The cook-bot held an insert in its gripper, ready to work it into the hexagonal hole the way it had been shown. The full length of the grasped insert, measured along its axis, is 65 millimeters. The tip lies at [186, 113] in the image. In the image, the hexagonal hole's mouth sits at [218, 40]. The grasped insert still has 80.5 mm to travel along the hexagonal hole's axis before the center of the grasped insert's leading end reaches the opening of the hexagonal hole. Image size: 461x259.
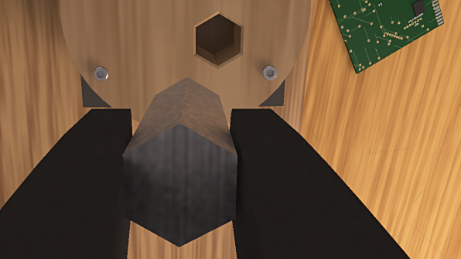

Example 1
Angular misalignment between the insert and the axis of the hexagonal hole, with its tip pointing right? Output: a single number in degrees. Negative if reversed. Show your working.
Tip at [186, 113]
50 mm back along its center line: [182, 161]
If it were straight, that would be at [193, 191]
The difference has a component of 12.0 px left
At about 5.29 px/mm, that's 12.0 / 5.29 = 2.3 mm
Its back end leans asin(2.3 / 50) = 3° that way, so its tip points right
So: 3
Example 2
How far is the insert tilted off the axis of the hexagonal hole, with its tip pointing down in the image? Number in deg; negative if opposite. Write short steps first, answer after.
Tip at [186, 113]
50 mm back along its center line: [182, 161]
If it were straight, that would be at [193, 191]
The difference has a component of 29.0 px up in the image
At about 4.82 px/mm, that's 29.0 / 4.82 = 6.0 mm
Its back end leans asin(6.0 / 50) = 7° that way, so its tip points down in the image
So: 7
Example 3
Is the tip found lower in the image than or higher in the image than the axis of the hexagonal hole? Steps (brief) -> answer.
Tip at [186, 113], hexagonal hole at [218, 40]
Gap along the axis ≈ 80.5 mm
Pushed straight in, it lands at [182, 58]
Its miss has a component of 17.5 px down in the image
Scale that way ≈ 2.34 px/mm
Offset = 17.5 / 2.34 = 7.5 mm
So: Lower
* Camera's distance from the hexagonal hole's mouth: 22.1 cm
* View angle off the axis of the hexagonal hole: 10°
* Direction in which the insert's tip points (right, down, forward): [0.05, -0.24, 0.97]
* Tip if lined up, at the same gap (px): [242, 87]
